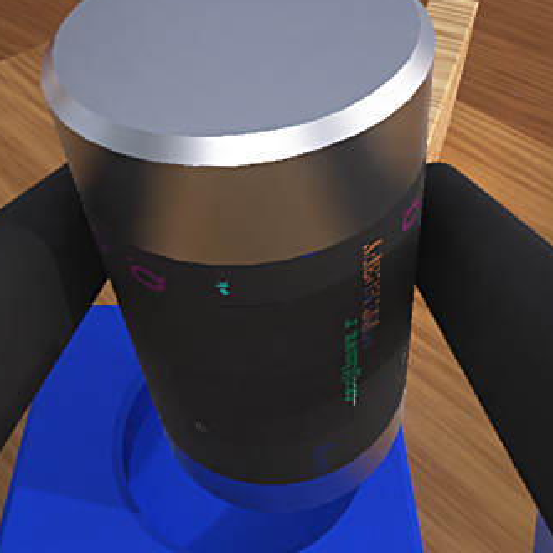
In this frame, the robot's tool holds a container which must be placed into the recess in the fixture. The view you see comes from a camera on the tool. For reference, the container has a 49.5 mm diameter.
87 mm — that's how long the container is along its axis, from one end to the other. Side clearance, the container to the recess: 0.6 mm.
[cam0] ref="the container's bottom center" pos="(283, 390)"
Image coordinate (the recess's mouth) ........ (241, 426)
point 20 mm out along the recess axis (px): (241, 375)
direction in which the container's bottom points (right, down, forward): [0.05, 0.76, 0.64]
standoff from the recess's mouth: 11.7 mm
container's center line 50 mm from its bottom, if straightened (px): (294, 222)
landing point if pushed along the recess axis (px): (281, 419)

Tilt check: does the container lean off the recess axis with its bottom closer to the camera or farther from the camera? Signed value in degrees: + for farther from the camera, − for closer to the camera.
0

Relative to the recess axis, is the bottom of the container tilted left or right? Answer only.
right

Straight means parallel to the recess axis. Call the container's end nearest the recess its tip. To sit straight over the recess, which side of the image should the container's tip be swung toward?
Left

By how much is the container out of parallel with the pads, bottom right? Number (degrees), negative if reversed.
+6

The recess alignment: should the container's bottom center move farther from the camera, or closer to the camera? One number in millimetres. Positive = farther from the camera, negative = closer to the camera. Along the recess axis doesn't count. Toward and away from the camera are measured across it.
-1.7

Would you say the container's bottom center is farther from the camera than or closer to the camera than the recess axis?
farther
